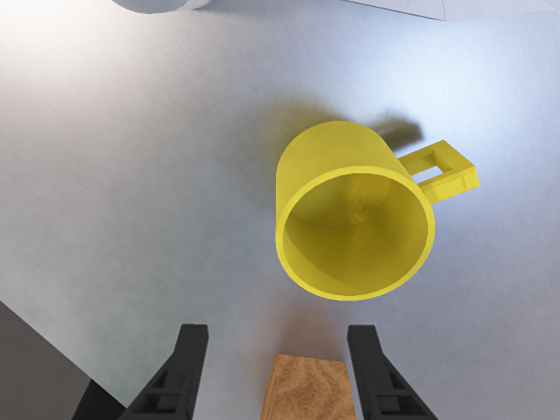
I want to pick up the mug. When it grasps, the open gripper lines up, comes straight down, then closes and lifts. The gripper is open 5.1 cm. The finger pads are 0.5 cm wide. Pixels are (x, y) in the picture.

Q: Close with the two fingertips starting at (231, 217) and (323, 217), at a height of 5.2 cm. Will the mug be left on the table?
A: No.
